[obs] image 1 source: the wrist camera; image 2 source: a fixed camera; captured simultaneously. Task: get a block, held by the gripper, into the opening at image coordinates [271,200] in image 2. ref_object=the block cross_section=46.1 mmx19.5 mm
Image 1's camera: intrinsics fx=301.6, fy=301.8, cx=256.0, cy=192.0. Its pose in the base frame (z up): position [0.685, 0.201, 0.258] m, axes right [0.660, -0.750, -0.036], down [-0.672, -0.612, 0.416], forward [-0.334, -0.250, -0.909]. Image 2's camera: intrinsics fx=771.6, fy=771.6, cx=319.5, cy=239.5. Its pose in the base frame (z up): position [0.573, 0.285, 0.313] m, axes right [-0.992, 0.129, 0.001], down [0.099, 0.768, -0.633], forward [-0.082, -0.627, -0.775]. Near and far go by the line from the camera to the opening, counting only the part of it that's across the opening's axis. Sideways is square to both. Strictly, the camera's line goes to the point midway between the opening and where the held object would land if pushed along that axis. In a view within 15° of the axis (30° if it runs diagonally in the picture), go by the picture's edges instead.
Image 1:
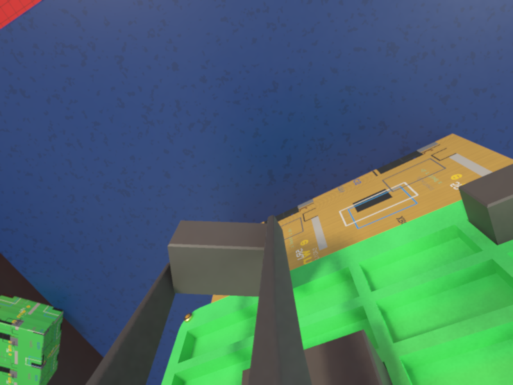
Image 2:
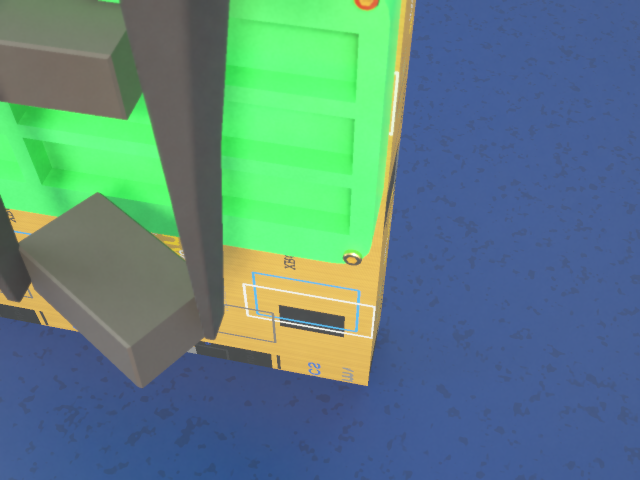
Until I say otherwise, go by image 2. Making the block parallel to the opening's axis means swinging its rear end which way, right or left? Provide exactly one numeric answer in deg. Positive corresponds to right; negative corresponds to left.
29
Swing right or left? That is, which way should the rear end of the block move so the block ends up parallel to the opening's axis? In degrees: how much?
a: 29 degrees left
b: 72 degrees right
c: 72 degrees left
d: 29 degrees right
d
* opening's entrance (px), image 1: (218, 332)
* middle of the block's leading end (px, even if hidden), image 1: (228, 281)
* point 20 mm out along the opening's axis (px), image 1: (197, 307)
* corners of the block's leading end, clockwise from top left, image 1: (186, 266), (275, 270), (275, 297), (176, 293)
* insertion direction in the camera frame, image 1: [0.49, 0.80, 0.35]
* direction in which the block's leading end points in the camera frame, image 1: [-0.01, 0.89, 0.45]
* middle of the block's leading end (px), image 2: (158, 257)
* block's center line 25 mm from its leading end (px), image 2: (83, 311)
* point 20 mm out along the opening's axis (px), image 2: (254, 252)
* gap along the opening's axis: 29.1 mm
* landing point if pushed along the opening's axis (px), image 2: (191, 181)
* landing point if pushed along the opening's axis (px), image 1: (258, 321)
